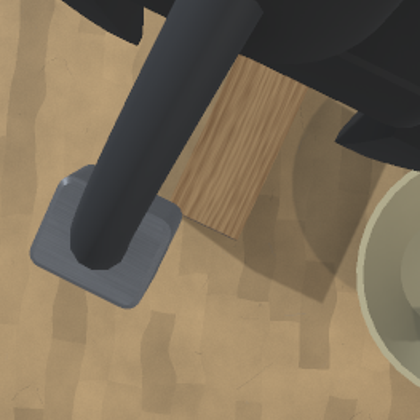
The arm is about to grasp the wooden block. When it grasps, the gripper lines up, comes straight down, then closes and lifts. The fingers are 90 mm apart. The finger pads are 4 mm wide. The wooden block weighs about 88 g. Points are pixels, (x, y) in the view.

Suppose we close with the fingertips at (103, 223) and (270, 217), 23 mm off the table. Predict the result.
It slips out as the fingers close.
